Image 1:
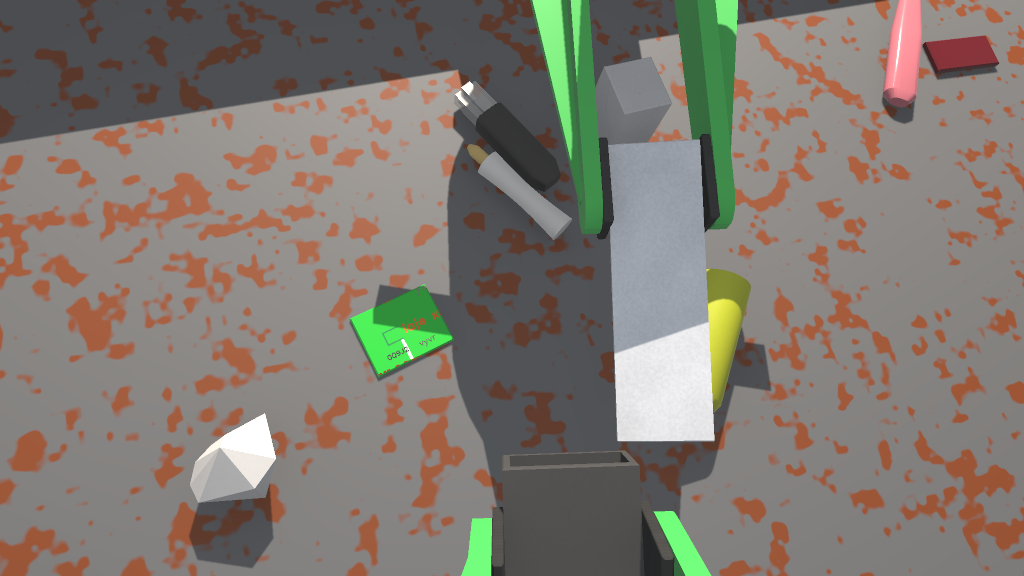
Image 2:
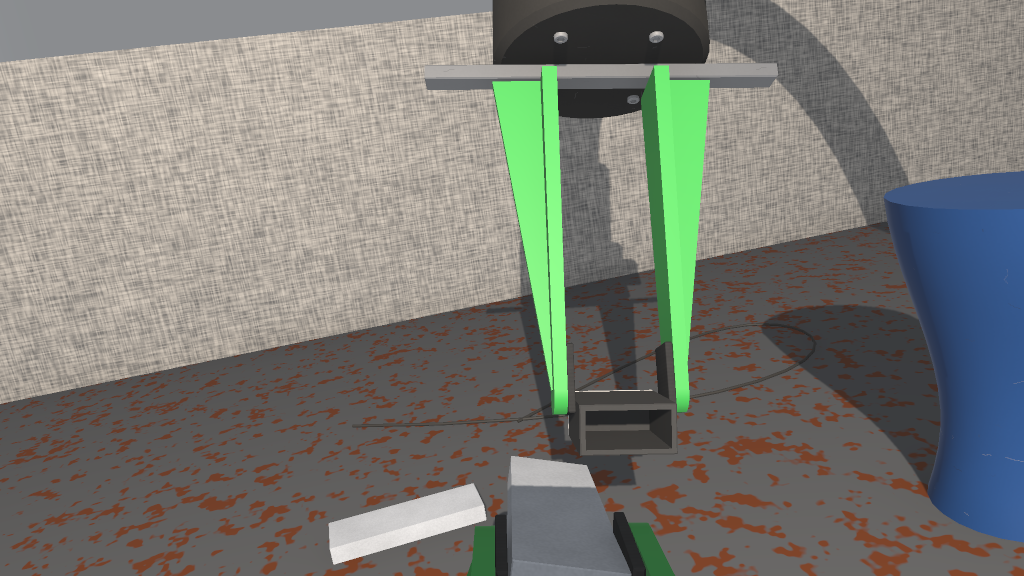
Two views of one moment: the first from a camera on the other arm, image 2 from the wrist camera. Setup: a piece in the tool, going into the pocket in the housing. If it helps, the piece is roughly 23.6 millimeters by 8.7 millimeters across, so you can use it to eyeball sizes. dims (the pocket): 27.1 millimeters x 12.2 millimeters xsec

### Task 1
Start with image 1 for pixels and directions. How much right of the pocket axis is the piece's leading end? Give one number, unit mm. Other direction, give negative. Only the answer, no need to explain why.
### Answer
+23.5
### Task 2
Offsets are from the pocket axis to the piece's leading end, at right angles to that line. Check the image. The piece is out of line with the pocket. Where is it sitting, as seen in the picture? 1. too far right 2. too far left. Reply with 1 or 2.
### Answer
1
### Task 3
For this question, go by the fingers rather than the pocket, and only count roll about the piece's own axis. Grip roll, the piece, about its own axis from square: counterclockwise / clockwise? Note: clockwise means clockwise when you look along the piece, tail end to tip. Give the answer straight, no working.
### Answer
Clockwise
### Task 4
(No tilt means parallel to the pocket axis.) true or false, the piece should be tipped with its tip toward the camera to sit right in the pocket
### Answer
false
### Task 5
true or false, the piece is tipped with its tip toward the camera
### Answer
true
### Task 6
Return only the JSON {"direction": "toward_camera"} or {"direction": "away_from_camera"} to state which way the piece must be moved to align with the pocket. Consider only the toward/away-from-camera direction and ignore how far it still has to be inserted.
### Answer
{"direction": "toward_camera"}
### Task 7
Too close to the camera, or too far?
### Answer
Too far.
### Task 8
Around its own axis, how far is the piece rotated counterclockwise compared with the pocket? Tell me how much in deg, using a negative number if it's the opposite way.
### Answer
-8
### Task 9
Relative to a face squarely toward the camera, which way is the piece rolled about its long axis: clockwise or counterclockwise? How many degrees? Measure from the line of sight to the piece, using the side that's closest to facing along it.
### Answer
Counterclockwise, 5 deg
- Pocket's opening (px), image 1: [567, 458]
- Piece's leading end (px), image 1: [664, 439]
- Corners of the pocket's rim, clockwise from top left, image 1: [509, 455], [620, 451], [629, 462], [510, 466]
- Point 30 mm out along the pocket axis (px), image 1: [562, 331]
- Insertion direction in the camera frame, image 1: [0.03, 1.00, -0.05]
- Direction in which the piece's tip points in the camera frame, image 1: [0.02, 1.00, -0.10]
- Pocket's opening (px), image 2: [628, 429]
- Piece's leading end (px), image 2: [547, 474]
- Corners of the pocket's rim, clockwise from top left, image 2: [585, 410], [671, 409], [672, 448], [585, 450]
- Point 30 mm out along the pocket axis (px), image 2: [650, 450]
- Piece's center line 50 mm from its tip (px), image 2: [559, 536]
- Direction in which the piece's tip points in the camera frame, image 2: [-0.01, -0.02, 1.00]
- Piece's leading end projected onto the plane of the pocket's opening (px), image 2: [546, 473]
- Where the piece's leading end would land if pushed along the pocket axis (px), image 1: [664, 444]
